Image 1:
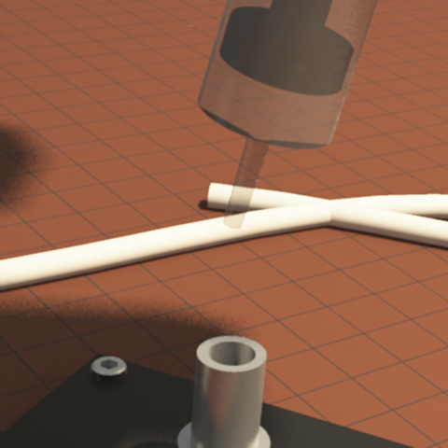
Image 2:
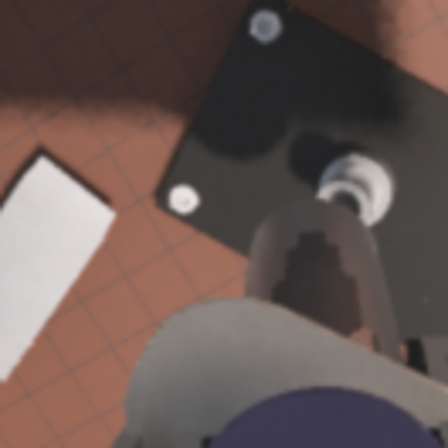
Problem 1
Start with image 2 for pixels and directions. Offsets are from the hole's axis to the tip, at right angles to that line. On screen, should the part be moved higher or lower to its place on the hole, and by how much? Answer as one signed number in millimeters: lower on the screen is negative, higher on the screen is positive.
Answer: -1 mm
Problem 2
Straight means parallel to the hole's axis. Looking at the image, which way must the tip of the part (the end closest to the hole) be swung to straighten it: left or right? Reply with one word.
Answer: right
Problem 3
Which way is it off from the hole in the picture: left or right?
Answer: Left
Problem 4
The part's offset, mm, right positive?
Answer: -2 mm
